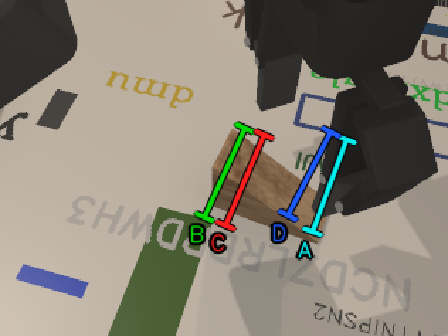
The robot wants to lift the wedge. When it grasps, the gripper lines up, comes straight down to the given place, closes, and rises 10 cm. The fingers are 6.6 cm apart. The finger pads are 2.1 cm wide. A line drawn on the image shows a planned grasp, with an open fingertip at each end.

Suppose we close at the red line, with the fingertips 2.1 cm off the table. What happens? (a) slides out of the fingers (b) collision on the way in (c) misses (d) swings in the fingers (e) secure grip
e
